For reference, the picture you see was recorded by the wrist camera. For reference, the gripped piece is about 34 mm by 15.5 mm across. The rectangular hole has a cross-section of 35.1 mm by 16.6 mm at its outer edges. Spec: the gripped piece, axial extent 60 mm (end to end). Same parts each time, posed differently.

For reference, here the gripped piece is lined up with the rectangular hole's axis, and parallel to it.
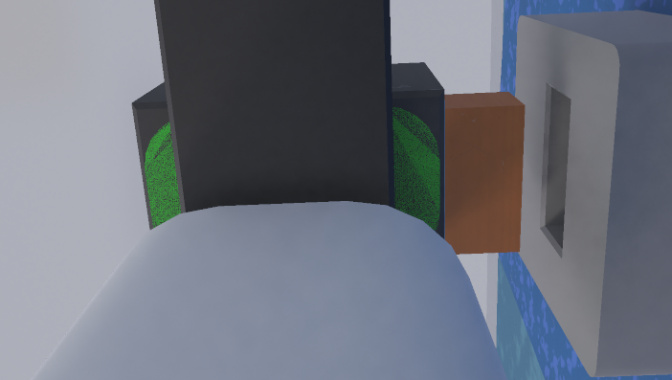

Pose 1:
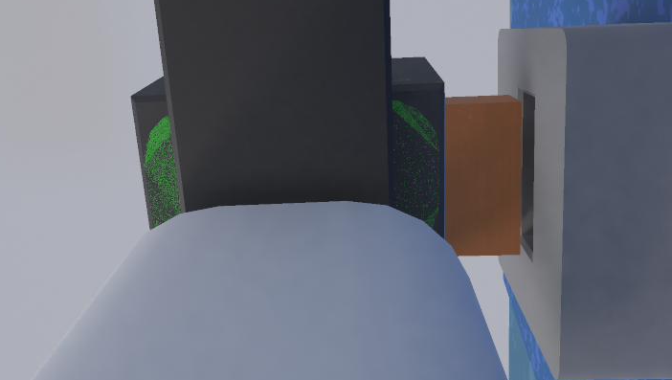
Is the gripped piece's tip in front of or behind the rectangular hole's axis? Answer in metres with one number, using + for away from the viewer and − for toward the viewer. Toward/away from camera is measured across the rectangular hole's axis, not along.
0.0000
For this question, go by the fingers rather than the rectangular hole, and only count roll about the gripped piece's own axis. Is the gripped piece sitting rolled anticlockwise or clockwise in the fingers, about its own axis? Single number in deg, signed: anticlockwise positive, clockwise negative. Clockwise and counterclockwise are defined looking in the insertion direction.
+5.7
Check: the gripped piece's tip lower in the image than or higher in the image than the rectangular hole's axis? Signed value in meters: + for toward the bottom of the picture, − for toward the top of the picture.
0.0000
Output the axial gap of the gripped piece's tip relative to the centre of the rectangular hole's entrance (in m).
0.0024

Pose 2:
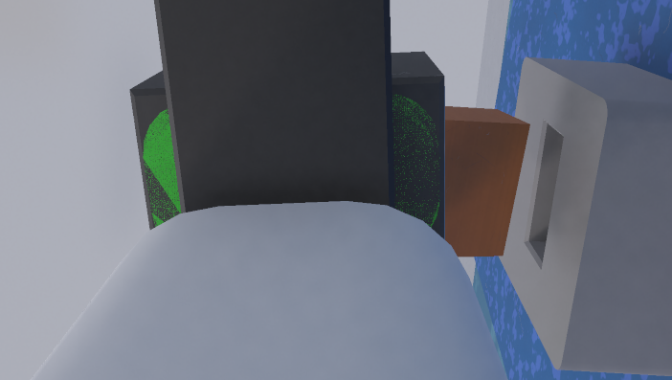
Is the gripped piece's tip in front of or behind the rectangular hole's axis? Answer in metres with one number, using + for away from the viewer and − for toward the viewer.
-0.0116
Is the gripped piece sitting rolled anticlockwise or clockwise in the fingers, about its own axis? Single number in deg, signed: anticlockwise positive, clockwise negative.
-2.5
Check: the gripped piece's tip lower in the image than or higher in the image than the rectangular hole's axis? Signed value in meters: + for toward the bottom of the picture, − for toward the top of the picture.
-0.0023
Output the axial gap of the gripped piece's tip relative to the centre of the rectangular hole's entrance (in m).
0.0146

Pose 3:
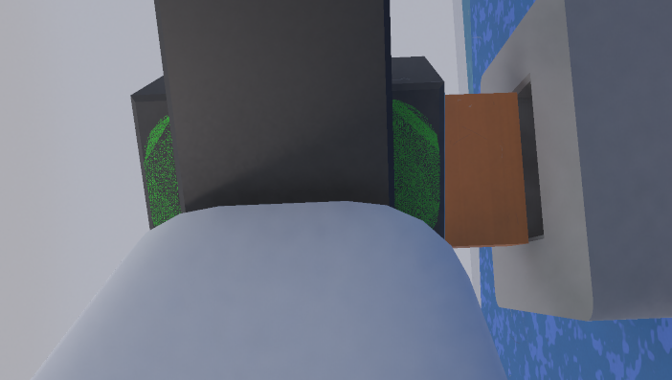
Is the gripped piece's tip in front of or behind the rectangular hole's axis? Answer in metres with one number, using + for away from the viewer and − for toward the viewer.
+0.0006
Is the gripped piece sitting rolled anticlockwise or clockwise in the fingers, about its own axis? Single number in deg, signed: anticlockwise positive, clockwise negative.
+25.9
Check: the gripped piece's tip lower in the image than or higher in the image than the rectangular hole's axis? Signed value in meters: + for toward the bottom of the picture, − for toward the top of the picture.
+0.0023
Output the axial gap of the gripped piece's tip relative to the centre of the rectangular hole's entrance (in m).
0.0026

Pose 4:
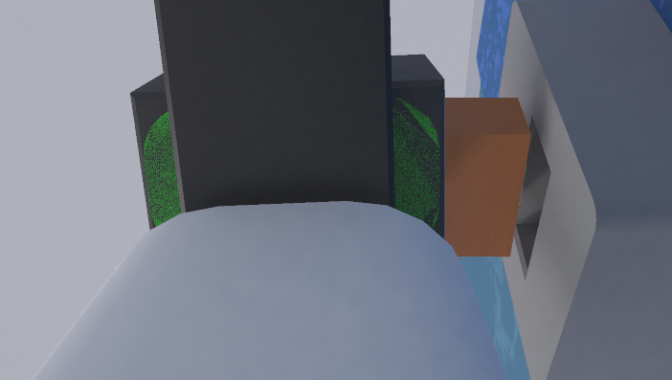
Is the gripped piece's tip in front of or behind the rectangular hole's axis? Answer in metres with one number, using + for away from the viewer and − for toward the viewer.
-0.0034
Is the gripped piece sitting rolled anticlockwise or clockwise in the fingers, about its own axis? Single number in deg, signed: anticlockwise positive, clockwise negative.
-17.9
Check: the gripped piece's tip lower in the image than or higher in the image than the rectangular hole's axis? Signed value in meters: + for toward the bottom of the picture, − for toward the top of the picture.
-0.0053
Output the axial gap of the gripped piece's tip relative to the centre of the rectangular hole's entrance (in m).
0.0039

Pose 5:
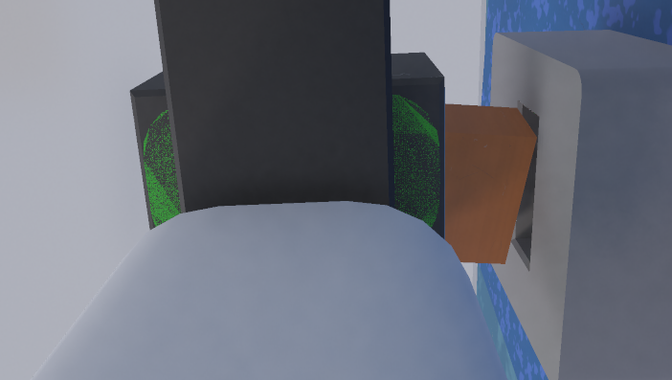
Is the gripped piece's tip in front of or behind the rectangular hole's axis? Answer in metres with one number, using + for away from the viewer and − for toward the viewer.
-0.0001
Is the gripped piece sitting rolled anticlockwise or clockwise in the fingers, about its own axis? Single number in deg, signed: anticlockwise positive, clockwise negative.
-12.2
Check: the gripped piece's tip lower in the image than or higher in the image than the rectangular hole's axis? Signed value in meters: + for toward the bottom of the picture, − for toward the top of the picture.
+0.0005
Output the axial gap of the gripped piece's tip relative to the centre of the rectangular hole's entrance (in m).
0.0030

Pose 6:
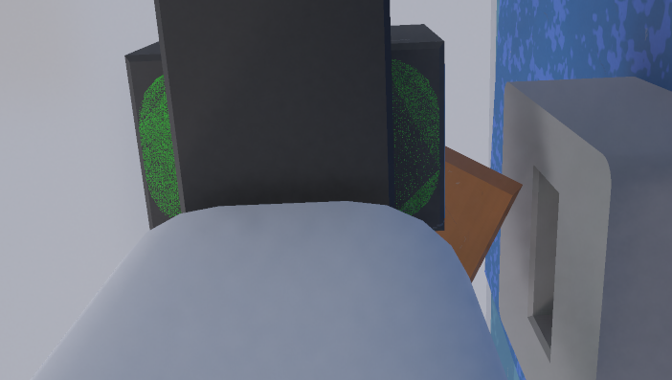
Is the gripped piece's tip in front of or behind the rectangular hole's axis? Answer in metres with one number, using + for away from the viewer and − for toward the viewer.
+0.0025
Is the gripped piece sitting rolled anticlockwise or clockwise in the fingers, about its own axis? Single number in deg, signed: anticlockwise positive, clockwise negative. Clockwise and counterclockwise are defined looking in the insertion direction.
+11.1
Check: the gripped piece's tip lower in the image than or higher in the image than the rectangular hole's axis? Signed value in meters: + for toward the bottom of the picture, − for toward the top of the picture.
-0.0010
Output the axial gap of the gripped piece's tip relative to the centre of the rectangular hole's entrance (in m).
0.0120

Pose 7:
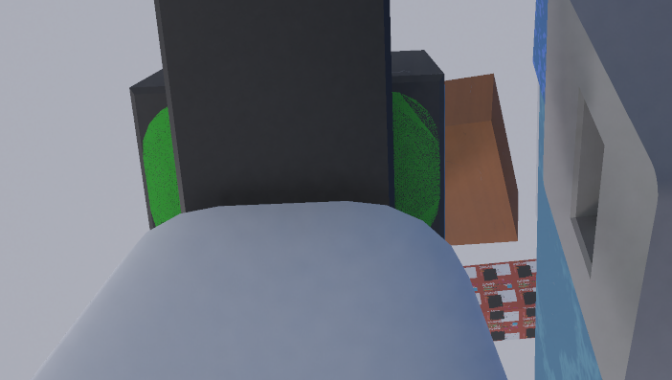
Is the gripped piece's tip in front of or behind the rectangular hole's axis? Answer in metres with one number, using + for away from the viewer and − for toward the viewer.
+0.0020
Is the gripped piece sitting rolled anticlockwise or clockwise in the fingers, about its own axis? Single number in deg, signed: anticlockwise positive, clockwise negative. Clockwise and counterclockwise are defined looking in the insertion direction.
-25.3
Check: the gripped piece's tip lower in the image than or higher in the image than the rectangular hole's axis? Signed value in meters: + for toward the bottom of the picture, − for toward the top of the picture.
-0.0073
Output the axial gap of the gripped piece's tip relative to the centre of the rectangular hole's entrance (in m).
0.0149
